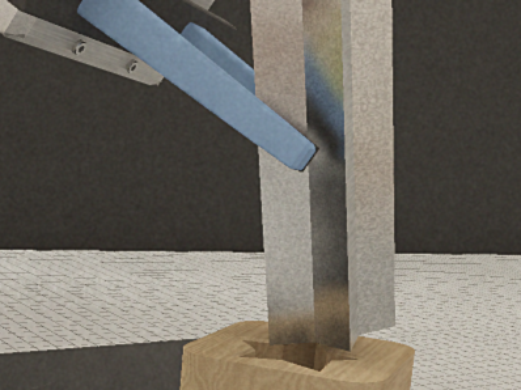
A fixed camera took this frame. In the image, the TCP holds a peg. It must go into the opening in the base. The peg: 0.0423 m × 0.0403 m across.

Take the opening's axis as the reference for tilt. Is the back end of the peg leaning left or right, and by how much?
Left, 7.8°
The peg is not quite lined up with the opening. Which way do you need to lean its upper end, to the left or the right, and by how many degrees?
To the right, 7.8°
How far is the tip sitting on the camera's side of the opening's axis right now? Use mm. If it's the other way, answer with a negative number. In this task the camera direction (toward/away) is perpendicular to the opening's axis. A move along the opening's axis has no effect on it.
-11.2
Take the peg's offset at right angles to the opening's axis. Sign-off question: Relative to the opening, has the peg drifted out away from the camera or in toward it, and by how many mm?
Out away from the camera, 11.2 mm
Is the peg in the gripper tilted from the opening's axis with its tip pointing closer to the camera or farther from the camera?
Farther
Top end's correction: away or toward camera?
away
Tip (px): (326, 328)
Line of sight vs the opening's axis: 76.8 degrees
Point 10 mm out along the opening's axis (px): (298, 320)
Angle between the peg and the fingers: 56.6 degrees
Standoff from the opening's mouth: 5.9 mm
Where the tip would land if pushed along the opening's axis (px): (324, 346)
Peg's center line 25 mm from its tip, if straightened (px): (334, 252)
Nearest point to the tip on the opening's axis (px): (297, 333)
